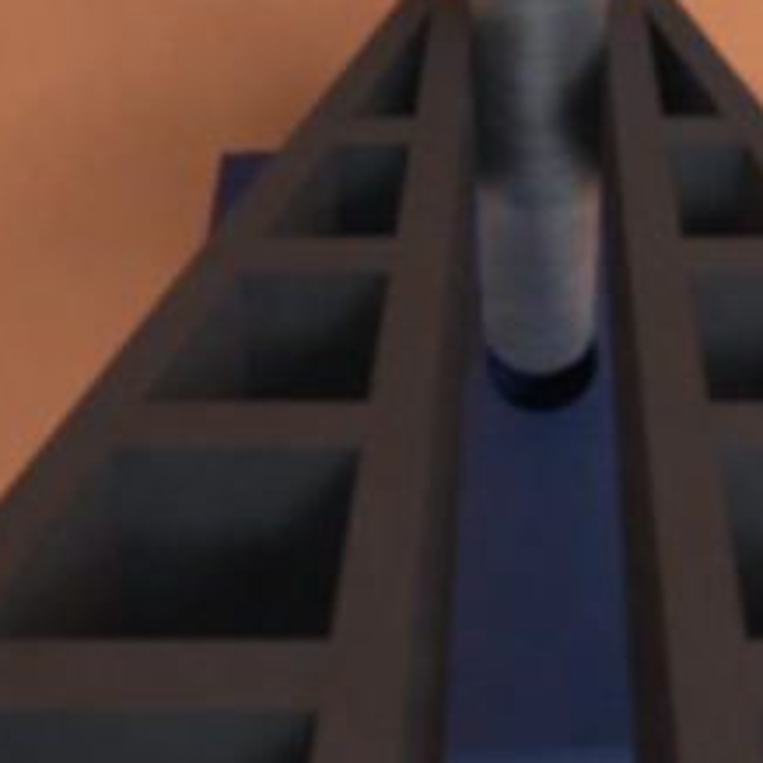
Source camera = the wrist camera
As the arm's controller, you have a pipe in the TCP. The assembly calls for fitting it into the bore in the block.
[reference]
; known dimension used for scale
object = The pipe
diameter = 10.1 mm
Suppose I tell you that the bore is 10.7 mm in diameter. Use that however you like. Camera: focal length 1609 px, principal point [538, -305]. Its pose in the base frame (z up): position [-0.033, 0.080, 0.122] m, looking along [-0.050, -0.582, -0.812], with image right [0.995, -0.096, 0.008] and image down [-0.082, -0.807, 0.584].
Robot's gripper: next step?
Tilt the pipe's back end 3 degrees to the left and 4 degrees away from the viewer, pivoting on its tip. Then slide it straight in.
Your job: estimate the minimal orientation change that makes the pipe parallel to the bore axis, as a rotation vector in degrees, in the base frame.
[-4, 0, 4]
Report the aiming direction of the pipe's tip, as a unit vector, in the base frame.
[-0.09, -0.99, -0.07]
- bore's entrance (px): [542, 359]
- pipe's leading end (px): [538, 320]
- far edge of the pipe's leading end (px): [533, 270]
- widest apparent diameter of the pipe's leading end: 109 px
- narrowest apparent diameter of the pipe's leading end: 102 px
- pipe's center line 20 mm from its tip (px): [538, 194]
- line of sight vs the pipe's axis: 29 degrees
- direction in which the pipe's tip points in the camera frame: [0.00, 0.77, 0.64]
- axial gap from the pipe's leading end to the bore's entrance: 6.6 mm
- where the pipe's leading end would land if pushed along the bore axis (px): [542, 360]
